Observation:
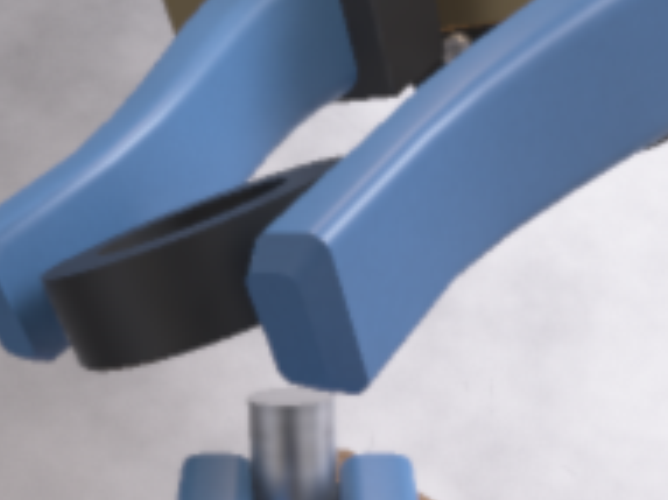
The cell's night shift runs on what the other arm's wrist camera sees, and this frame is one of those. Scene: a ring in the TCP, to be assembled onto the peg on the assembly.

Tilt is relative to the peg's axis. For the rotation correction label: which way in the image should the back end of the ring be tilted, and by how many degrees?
Right, 18°
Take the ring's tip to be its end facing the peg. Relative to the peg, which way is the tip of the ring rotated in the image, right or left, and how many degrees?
Right, 18 degrees
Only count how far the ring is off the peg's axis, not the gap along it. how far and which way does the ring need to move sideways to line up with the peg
5.1 mm right
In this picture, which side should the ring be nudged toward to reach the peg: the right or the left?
It should be nudged toward the right.
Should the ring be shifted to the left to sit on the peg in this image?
No
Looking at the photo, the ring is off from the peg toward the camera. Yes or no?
No
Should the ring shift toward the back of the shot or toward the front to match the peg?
Toward the front
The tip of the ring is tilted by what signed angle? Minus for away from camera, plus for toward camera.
-4°
